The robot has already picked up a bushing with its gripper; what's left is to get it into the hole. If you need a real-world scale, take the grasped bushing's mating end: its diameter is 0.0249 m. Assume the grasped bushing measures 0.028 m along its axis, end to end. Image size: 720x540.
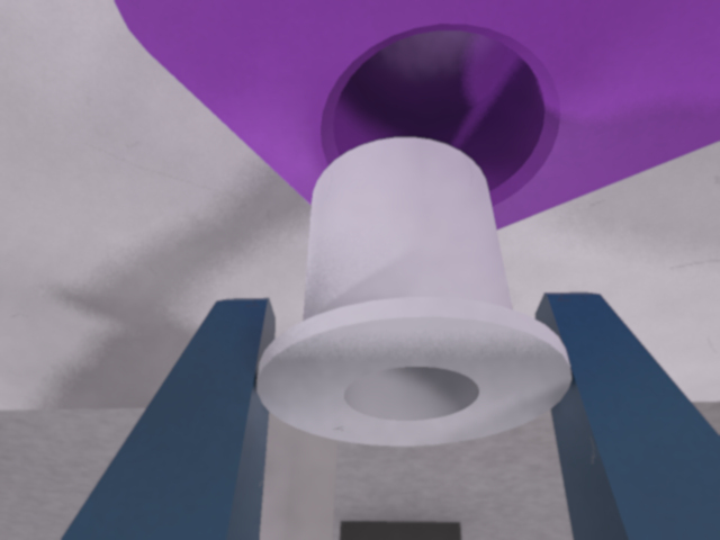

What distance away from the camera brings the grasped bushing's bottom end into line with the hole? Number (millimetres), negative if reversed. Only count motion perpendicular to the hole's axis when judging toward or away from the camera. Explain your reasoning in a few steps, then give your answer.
Leading end at (399, 207), hole at (437, 139)
Gap along the axis ≈ 8.6 mm
Pushed straight in, it lands at (398, 167)
Its miss has a component of 24.8 px farther from the camera
Scale that way ≈ 5.35 px/mm
Offset = 24.8 / 5.35 = 4.6 mm
Answer: -4.6
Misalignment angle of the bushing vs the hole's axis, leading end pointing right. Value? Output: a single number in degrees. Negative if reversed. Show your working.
Leading end at (399, 207)
20 mm back along its center line: (407, 329)
If it were straight, that would be at (401, 326)
The difference has a component of 5.2 px right
At about 8.43 px/mm, that's 5.2 / 8.43 = 0.6 mm
Its tail end leans asin(0.6 / 20) = 2° that way, so its leading end points left
Answer: -2
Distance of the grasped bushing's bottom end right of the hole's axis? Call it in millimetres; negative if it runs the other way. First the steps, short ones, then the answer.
Leading end at (399, 207), hole at (437, 139)
Gap along the axis ≈ 8.6 mm
Pushed straight in, it lands at (398, 167)
Its miss has a component of 39.9 px left
Scale that way ≈ 6.8 px/mm
Offset = 39.9 / 6.8 = 5.9 mm
Answer: -5.9
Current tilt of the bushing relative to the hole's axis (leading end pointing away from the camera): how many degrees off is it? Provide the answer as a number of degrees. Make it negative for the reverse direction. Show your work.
If it were straight, the bushing would be seen about 45° from end-on
It's seen about 47° from end-on
Its tail end leans 47 - 45 = 2° farther from the camera, so its leading end points closer to the camera
Answer: -2
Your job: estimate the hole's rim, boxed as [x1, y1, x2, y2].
[332, 37, 547, 213]
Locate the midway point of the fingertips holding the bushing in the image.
(405, 305)
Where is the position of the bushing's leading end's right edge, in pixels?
(488, 199)
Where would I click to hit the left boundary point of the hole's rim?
(334, 147)
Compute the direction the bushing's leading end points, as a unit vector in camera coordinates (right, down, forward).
[0.00, -0.80, 0.59]
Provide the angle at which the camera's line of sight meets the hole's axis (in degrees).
38°
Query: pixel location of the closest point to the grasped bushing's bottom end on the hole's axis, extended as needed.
(441, 179)
